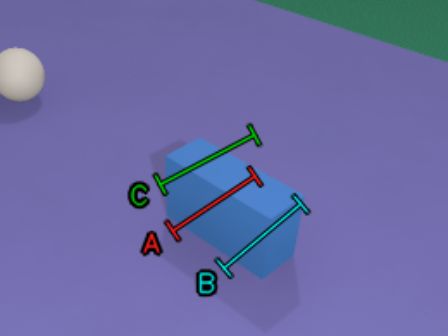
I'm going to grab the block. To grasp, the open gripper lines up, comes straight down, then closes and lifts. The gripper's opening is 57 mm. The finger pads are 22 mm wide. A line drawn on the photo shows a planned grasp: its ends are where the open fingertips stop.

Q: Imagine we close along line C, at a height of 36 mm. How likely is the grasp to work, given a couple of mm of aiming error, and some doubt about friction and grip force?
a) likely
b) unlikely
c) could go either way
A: b
